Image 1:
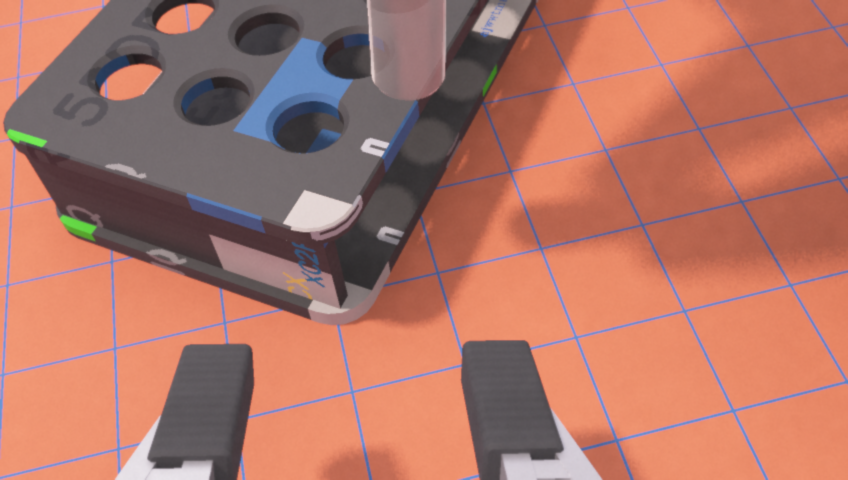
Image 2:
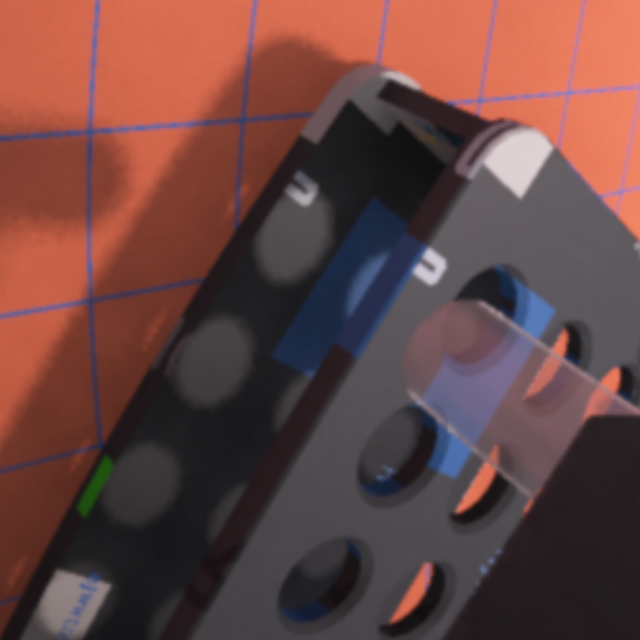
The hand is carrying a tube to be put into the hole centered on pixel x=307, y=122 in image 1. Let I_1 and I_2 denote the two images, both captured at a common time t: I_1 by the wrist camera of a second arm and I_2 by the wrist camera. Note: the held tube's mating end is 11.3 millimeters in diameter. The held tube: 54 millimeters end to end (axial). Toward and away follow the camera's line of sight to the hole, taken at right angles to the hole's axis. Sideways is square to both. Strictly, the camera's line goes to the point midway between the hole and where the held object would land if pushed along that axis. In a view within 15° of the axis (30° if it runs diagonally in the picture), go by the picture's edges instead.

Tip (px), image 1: x=408, y=78
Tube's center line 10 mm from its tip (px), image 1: x=407, y=25
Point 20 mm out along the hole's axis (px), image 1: x=284, y=28
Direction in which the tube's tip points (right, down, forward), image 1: [0.00, 0.66, 0.75]
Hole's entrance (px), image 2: x=486, y=320
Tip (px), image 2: x=447, y=349
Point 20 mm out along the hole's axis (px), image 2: x=624, y=397
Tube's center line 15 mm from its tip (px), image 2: x=558, y=435
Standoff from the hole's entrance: 11 mm
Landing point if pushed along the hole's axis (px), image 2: x=375, y=302
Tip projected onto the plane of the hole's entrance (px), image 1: x=413, y=127
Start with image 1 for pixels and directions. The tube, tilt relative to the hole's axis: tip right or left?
Left
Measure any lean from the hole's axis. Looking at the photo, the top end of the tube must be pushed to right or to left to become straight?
left
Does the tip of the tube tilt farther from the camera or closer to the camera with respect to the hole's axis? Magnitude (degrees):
Closer, 3.5 deg
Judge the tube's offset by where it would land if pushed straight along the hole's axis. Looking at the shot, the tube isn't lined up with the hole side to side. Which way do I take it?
Left
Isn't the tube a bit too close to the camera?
Yes
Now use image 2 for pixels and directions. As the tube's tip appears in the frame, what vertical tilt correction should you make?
Tip tilted down
